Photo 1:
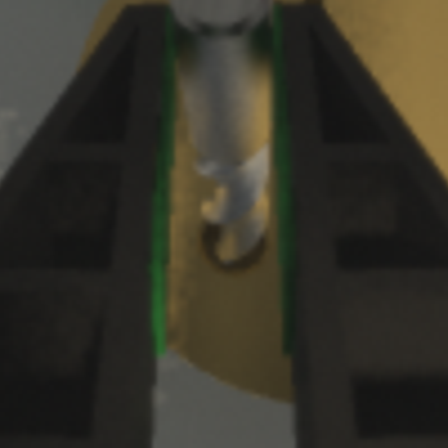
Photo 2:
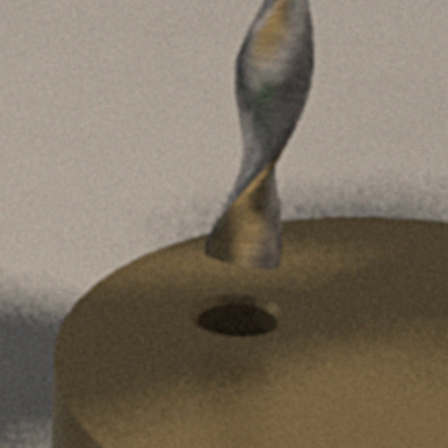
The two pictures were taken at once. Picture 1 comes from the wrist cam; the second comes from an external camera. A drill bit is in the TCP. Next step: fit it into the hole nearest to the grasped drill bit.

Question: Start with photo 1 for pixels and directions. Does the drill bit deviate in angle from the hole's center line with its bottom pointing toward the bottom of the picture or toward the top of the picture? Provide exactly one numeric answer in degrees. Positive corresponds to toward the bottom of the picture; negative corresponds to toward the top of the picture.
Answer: 7

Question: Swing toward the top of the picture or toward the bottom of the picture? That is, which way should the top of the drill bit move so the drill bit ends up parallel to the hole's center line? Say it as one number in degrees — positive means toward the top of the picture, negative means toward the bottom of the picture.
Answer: -7
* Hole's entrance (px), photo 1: (234, 238)
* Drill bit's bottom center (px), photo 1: (236, 233)
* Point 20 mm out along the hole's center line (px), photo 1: (234, 221)
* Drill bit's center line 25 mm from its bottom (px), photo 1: (233, 186)
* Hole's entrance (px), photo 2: (237, 315)
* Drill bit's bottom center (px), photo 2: (241, 259)
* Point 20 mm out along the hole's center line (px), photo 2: (247, 153)
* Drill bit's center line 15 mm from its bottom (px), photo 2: (262, 135)
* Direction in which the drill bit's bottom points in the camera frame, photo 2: [-0.18, 0.93, 0.31]
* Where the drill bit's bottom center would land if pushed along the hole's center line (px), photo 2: (238, 316)
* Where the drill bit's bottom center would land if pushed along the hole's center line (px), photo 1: (236, 238)
